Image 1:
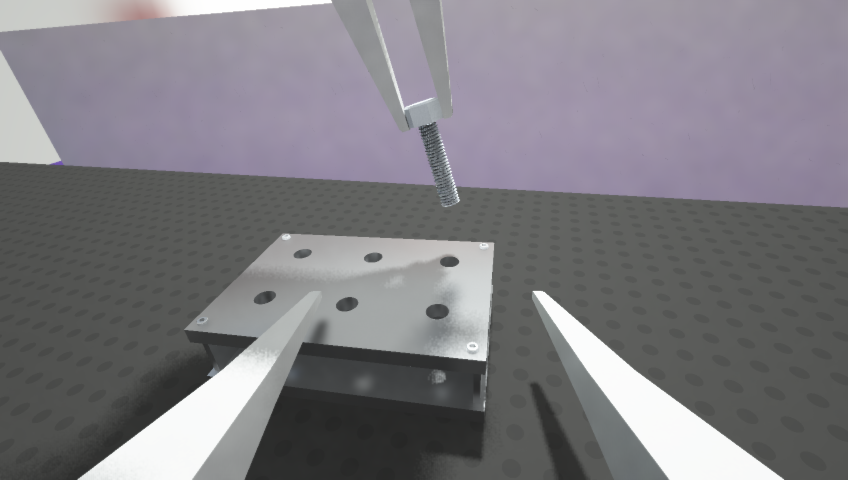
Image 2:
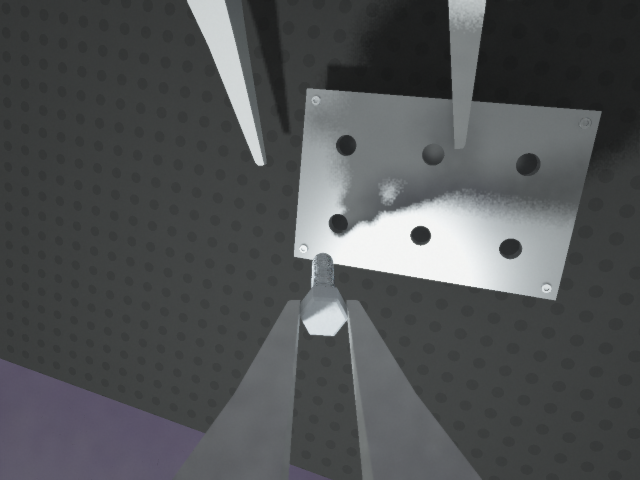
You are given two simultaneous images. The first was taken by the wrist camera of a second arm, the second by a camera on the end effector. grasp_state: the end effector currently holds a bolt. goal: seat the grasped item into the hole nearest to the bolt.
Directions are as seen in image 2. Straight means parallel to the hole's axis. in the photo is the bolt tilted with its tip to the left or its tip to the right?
left
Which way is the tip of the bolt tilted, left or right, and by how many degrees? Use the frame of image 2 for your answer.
Left, 15 degrees
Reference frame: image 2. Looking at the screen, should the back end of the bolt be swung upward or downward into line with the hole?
upward
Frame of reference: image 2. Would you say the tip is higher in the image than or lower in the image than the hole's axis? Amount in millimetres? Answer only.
12.8 mm lower
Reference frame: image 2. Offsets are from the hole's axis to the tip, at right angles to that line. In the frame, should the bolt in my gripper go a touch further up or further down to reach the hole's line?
up
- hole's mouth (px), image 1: (449, 261)
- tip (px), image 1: (450, 203)
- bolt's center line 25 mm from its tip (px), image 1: (437, 157)
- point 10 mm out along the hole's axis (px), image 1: (448, 245)
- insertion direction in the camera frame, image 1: [0.06, 0.86, 0.50]
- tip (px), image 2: (322, 261)
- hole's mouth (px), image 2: (338, 223)
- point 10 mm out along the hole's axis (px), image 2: (333, 227)
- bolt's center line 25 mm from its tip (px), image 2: (323, 285)
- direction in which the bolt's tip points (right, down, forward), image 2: [0.00, -0.34, 0.94]
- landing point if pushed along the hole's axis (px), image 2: (336, 247)
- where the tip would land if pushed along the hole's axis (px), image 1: (452, 249)
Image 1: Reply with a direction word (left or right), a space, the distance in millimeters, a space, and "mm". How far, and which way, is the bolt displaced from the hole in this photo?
right 1.6 mm
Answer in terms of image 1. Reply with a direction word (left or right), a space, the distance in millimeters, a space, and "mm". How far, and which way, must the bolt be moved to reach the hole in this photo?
left 1.6 mm
